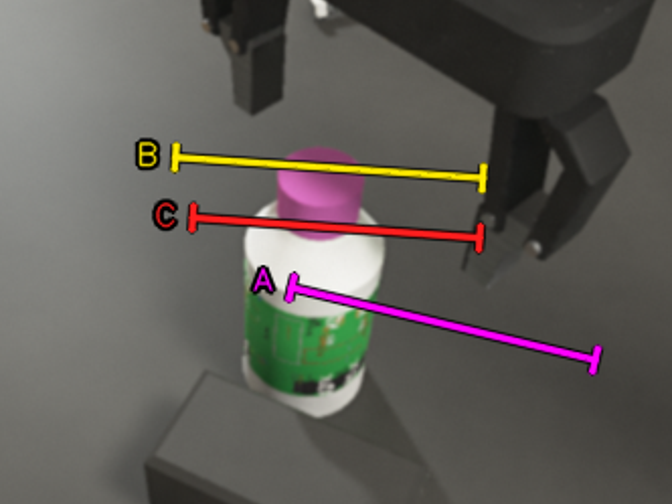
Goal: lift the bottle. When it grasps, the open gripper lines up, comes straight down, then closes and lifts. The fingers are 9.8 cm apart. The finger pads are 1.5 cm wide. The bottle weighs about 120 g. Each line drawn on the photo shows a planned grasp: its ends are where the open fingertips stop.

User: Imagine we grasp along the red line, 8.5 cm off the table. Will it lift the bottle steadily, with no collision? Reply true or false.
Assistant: true
